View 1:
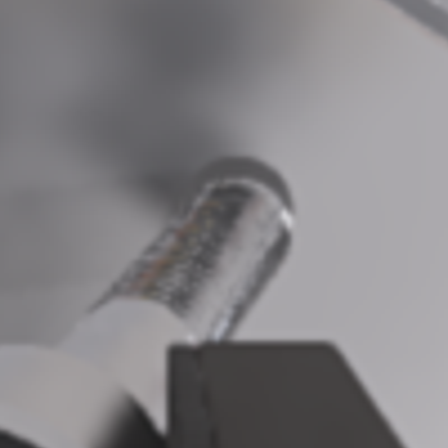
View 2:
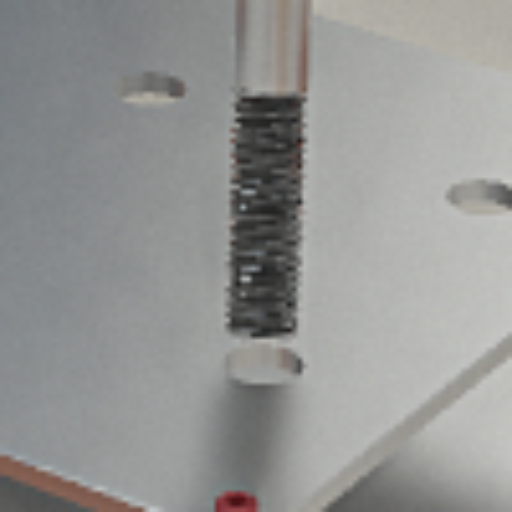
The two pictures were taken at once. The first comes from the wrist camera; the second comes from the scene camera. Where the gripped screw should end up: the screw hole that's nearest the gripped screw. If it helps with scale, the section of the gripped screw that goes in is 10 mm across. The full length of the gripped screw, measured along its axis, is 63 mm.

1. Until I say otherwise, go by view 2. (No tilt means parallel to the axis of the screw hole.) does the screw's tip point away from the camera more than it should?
no
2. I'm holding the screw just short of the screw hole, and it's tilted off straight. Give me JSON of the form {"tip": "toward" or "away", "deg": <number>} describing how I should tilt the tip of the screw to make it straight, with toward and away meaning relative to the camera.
{"tip": "away", "deg": 19}
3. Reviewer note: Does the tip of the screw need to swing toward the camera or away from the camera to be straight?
The tip needs to swing 19° away from the camera.
